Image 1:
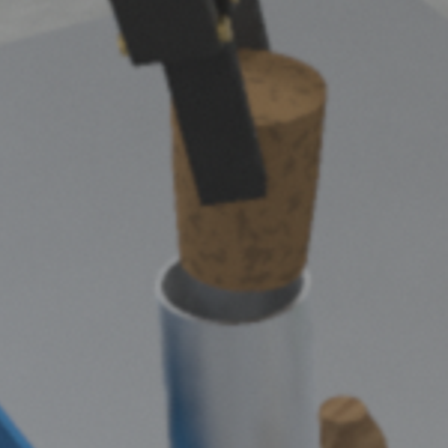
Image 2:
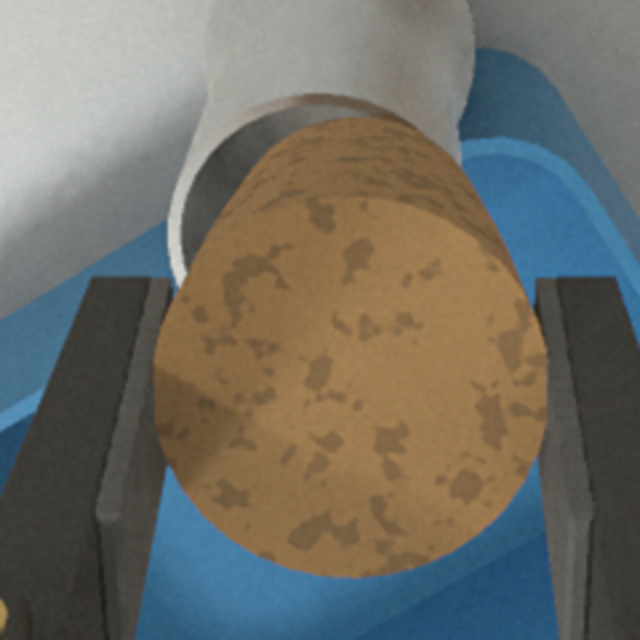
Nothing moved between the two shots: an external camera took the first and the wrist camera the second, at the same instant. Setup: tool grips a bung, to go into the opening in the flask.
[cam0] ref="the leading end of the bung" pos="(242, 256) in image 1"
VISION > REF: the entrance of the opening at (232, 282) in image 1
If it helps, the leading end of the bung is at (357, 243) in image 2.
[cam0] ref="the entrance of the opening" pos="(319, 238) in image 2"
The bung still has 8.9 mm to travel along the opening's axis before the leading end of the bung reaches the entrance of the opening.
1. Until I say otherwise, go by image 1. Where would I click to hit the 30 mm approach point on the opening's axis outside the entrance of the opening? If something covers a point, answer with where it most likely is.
(223, 156)
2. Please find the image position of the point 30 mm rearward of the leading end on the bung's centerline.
(246, 128)
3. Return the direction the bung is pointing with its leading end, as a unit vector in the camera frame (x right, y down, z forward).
[0.05, 0.90, 0.44]
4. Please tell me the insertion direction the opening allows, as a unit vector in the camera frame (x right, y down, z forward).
[0.13, 0.90, 0.41]
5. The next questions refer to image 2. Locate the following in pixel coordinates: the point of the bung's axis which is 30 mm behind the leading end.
(352, 347)
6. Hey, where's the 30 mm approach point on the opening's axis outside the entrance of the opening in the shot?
(305, 362)
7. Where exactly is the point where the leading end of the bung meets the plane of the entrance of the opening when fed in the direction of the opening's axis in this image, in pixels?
(359, 212)
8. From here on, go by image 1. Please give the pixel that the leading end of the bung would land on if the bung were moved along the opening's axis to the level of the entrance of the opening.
(245, 293)
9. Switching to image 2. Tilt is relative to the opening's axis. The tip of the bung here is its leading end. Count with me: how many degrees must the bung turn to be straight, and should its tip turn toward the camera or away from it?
5 degrees, toward the camera.
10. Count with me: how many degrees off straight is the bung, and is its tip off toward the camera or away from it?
5 degrees, away from the camera.
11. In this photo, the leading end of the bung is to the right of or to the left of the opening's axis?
right
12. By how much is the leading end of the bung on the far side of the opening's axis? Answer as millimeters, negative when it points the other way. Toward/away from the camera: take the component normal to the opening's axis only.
-3.3
